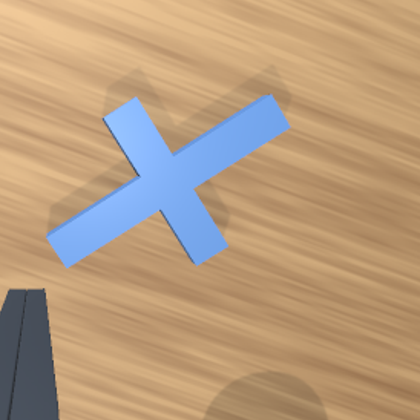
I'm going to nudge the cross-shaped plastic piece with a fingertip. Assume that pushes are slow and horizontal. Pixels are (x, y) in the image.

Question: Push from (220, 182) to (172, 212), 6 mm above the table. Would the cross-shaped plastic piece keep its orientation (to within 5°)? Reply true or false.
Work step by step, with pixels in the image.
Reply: In the image, it goes mostly left.
The center of mass is at (164, 182).
The push's line passes below the center of mass.
Pushing left, below the center of mass, turns it clockwise.
Answer: false
